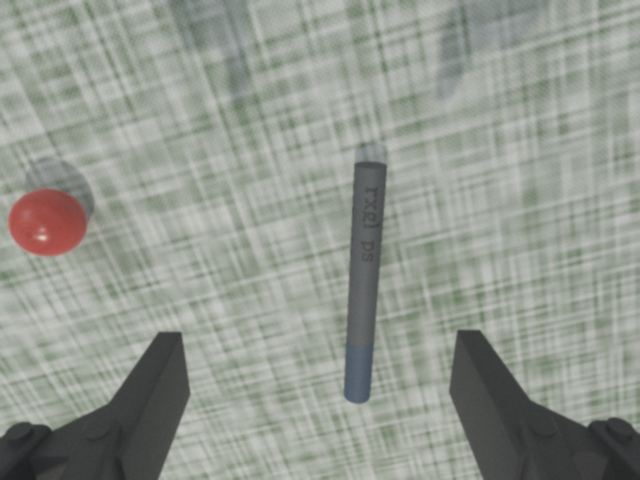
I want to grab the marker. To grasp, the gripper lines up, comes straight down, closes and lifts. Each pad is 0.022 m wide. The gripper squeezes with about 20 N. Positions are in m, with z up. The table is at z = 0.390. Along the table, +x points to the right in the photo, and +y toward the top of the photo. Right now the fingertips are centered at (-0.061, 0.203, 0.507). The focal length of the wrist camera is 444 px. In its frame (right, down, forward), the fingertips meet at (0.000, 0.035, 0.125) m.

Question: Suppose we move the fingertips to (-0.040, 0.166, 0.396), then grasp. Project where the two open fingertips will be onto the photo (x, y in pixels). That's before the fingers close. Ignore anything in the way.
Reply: (287, 288) and (425, 287)

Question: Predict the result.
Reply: It's held firmly, and lifts cleanly.

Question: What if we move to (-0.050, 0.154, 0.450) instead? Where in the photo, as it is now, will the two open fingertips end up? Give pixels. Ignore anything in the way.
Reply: (259, 372) and (428, 371)

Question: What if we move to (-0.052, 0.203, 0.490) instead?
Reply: (230, 329) and (466, 328)
